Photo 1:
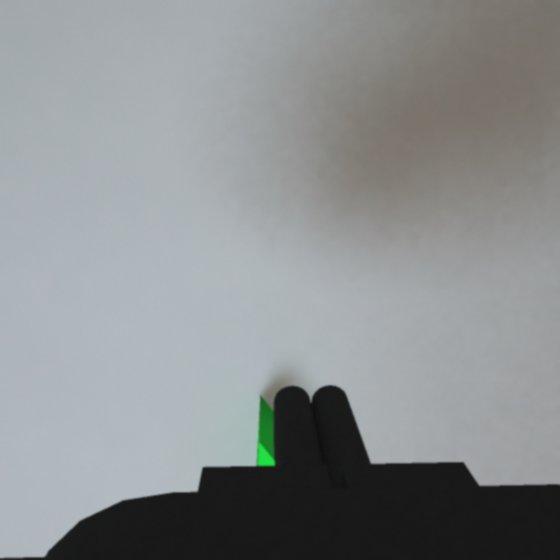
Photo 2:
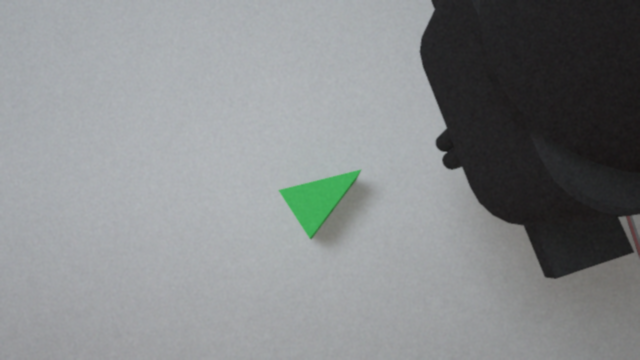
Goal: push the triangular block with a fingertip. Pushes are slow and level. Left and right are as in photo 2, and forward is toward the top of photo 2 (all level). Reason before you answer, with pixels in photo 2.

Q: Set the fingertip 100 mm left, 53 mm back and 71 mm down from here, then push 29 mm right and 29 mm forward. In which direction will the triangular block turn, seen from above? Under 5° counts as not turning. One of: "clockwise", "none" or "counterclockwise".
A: Center of mass: (317, 202)
Path: (255, 264) to (303, 216)
The line of the push goes through the center of mass.
That leaves almost no lever to turn it.
Answer: none
